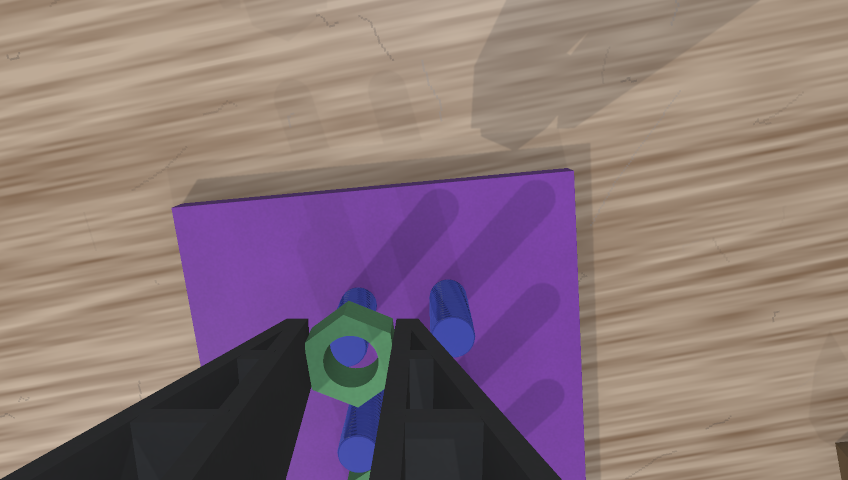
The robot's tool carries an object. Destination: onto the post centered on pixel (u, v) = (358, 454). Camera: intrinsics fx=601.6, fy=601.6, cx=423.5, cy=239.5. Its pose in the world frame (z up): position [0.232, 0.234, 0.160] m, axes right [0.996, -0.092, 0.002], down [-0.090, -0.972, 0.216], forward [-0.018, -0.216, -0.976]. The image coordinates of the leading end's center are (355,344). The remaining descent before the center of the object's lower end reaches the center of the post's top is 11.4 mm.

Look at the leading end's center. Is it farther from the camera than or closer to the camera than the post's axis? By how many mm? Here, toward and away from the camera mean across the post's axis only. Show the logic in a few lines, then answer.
Leading end at (355,344), post at (358,454)
Gap along the axis ≈ 11.4 mm
Pushed straight on, it lands at (361,324)
Its miss has a component of 128.5 px closer to the camera
Scale that way ≈ 4.14 px/mm
Offset = 128.5 / 4.14 = 31.0 mm
Final answer: 31.0 mm closer

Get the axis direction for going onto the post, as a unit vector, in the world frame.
[0.00, 0.00, -1.00]

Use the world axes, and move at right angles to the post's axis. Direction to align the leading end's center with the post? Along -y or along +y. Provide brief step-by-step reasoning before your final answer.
Move right ≈ 5.6 mm, along [0.95, -0.31, 0.00]
Move farther from the camera ≈ 31.1 mm, along [-0.31, -0.95, 0.00]
y: 5.6 × -0.31 + 31.1 × -0.95 = -31.3 mm
Final answer: -y

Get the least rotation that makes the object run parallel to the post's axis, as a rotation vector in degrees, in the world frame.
[0, 0, 0]

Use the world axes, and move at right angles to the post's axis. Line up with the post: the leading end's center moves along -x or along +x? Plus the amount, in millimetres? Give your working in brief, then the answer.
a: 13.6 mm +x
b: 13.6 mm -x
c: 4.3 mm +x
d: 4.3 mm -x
Move right ≈ 5.6 mm, along [0.95, -0.31, 0.00]
Move farther from the camera ≈ 31.1 mm, along [-0.31, -0.95, 0.00]
x: 5.6 × 0.95 + 31.1 × -0.31 = -4.3 mm
Final answer: d

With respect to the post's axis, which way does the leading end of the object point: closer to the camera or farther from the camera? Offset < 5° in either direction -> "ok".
ok

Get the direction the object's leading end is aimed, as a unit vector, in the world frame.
[0.00, 0.00, -1.00]
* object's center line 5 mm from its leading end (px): (353,354)
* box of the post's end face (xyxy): [337, 435, 379, 473]
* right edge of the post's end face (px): (379,458)
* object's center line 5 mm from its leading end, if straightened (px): (353,354)
